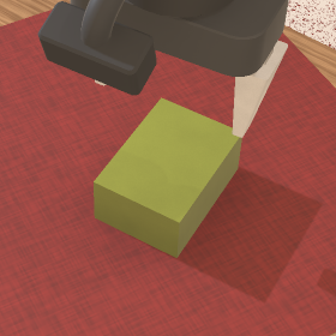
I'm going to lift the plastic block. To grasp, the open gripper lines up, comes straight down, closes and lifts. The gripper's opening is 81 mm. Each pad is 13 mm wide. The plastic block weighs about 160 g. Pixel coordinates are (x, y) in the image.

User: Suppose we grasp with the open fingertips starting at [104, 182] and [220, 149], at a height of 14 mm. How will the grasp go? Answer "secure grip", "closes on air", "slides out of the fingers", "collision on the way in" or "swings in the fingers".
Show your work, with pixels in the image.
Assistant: Way in: a finger hits the plastic block at [227, 133].
Answer: collision on the way in
